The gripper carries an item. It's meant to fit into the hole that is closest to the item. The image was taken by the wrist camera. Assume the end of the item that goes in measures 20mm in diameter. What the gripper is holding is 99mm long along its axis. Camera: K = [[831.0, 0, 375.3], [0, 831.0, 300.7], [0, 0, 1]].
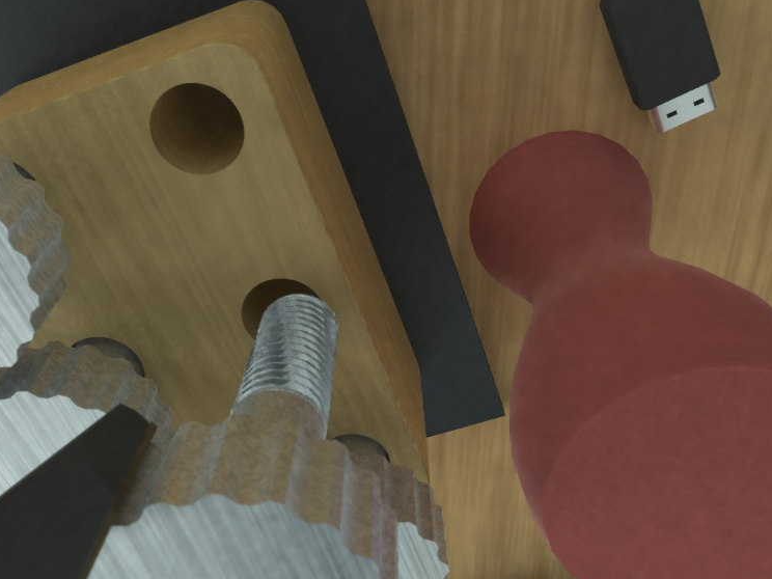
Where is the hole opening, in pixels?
(283, 315)
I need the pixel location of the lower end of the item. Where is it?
(300, 327)
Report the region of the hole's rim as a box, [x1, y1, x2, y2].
[241, 278, 325, 351]
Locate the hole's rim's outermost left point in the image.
(241, 308)
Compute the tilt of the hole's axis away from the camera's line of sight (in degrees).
30 deg
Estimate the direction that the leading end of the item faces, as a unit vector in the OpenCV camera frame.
[0.02, -0.41, 0.91]
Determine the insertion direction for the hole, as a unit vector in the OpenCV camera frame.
[0.00, -0.48, 0.88]
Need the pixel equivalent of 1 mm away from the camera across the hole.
3.4
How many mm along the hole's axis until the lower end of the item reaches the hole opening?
4.9 mm
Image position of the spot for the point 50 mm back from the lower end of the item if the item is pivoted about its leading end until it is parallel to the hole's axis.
(281, 456)
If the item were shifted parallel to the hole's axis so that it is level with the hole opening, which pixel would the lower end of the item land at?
(301, 318)
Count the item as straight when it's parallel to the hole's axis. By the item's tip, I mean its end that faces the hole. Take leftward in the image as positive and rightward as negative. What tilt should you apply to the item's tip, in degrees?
2°
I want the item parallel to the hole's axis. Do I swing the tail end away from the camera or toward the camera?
Away
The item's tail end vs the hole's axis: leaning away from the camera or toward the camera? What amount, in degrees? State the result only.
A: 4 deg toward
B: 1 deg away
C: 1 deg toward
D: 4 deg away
A
